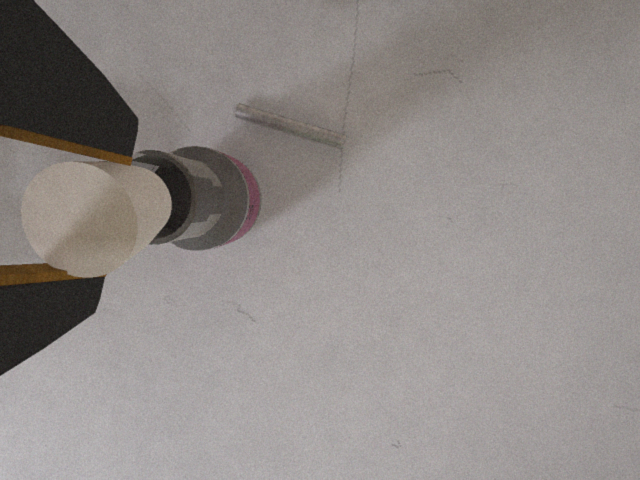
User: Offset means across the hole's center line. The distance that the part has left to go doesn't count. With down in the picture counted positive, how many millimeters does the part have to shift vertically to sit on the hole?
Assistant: -1 mm
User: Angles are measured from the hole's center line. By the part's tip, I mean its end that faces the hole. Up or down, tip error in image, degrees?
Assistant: Up 9°
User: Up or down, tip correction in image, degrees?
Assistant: Down 9°
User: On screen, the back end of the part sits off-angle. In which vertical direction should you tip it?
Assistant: Up
